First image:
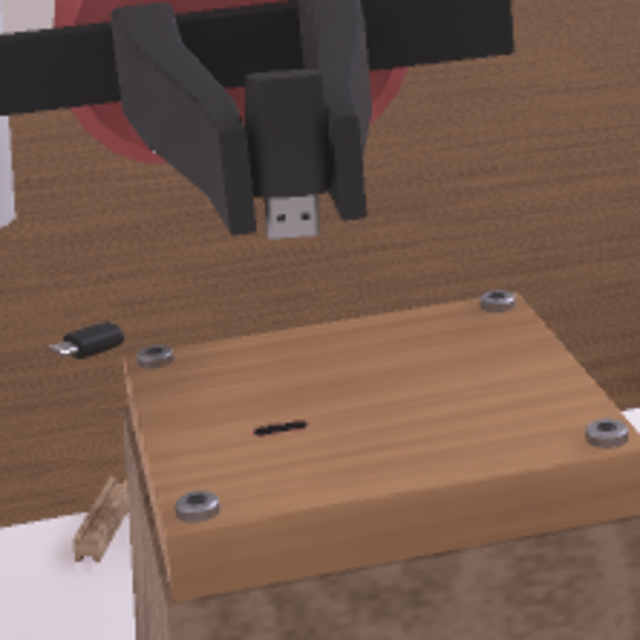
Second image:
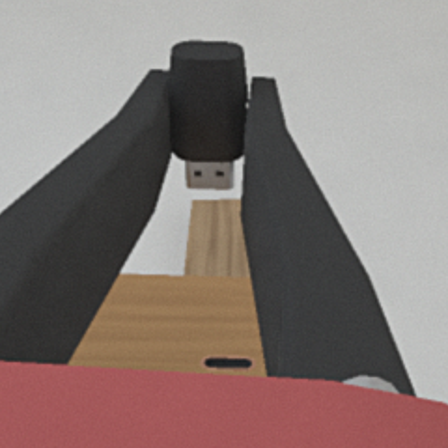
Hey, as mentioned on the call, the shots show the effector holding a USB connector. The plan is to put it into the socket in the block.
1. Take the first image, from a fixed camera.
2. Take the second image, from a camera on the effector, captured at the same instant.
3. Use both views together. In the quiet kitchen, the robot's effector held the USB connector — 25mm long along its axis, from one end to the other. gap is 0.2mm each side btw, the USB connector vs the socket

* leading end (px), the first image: [293, 236]
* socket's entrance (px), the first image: [280, 428]
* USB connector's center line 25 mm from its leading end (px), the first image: [283, 74]
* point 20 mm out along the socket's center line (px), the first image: [267, 313]
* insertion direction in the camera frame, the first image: [0.08, 0.94, 0.32]
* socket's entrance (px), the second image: [228, 363]
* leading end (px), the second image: [209, 186]
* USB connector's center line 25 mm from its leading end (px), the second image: [207, 50]
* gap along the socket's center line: 33.4 mm
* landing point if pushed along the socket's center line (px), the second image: [202, 348]
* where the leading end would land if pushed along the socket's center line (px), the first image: [313, 434]

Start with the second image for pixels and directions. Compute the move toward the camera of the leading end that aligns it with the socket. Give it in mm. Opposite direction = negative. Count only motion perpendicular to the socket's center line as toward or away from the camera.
4.2

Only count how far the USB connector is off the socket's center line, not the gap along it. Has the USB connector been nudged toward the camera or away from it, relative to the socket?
Away from it

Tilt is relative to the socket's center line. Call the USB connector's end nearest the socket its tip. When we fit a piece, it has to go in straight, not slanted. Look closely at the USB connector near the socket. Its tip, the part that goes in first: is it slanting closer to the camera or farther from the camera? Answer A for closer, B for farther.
B

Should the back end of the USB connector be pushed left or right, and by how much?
Right, 3°

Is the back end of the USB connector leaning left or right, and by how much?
Left, 3°
